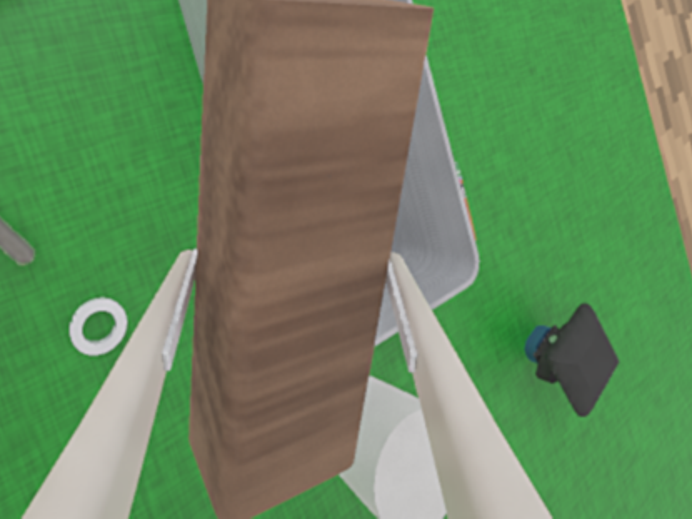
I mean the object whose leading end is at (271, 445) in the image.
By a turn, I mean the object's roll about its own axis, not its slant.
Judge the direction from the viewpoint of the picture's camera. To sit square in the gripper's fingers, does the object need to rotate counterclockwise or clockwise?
clockwise
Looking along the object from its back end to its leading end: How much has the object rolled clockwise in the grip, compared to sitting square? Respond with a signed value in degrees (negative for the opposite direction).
-28.5
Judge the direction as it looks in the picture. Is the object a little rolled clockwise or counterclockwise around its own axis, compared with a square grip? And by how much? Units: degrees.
counterclockwise, 28.5°
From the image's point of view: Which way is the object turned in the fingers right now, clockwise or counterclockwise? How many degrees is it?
counterclockwise, 28.5°
